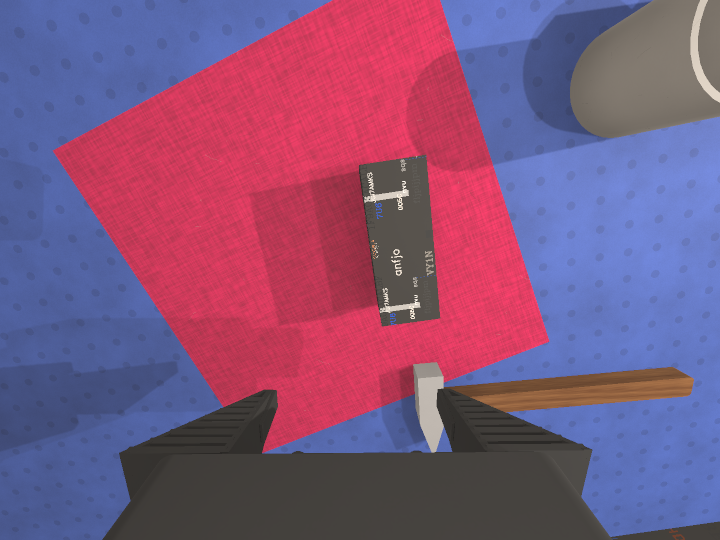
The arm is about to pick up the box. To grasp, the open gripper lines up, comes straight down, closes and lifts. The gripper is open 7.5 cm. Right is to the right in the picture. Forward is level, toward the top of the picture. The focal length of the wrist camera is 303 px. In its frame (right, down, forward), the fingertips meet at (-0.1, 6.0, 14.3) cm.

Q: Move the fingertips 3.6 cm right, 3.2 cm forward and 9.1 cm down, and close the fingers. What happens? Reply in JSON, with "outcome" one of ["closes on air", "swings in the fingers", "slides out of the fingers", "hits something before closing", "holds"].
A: {"outcome": "holds"}

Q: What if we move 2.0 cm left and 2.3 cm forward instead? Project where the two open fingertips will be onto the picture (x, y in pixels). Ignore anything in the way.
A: (229, 353) and (396, 352)

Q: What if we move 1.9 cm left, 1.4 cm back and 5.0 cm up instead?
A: (180, 539) and (414, 537)

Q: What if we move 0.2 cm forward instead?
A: (277, 394) and (436, 394)

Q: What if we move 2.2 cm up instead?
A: (263, 434) and (450, 432)
